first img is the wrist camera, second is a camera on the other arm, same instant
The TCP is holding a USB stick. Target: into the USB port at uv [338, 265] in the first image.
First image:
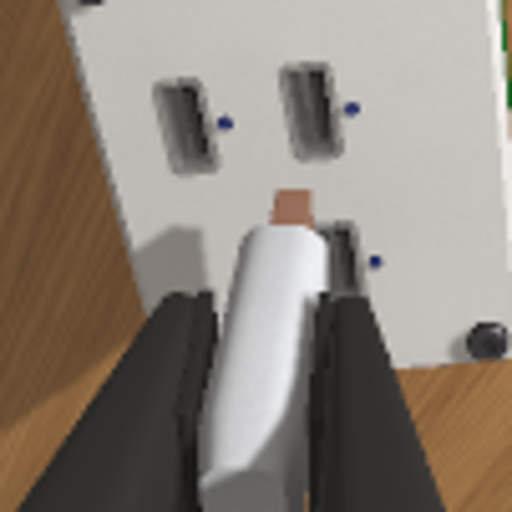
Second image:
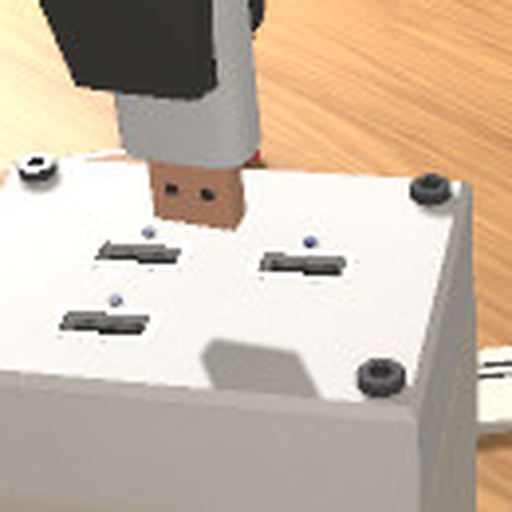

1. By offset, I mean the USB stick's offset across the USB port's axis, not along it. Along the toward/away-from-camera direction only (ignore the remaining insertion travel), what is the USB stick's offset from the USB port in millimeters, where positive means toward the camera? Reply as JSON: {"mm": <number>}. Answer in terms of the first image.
{"mm": 11.9}

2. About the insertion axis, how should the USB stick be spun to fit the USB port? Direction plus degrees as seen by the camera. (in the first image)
CCW 8.0°

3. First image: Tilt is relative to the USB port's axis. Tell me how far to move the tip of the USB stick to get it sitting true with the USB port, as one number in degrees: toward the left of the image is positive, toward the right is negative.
2.2°

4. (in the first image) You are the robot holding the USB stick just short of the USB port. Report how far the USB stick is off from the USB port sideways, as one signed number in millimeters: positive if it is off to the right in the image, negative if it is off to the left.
-6.1 mm

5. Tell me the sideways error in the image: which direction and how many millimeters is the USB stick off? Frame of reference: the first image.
Left, 6.1 mm

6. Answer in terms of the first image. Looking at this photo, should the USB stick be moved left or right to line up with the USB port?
It should be moved right.
